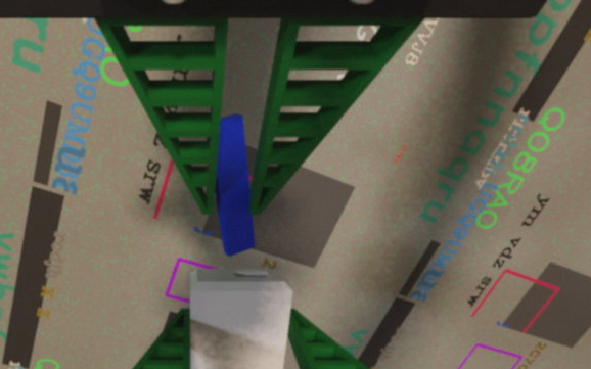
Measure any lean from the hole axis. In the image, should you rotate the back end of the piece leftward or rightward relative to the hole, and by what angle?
Rightward, 9°

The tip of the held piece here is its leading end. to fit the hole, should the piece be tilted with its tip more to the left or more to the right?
left

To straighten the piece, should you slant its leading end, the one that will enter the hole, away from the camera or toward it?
toward

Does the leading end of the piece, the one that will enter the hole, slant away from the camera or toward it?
away

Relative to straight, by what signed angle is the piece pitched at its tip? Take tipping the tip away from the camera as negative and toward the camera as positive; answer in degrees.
-13°

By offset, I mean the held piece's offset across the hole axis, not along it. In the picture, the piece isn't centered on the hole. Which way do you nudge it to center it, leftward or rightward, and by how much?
Rightward, 5 mm

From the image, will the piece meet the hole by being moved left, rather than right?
No

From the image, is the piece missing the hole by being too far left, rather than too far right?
Yes

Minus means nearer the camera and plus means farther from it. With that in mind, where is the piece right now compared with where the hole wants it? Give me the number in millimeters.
+3 mm

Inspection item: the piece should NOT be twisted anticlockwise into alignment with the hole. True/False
True

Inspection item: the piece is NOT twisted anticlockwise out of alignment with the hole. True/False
False

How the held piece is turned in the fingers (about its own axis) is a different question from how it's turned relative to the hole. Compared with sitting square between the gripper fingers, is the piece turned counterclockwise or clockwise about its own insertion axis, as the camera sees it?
Counterclockwise
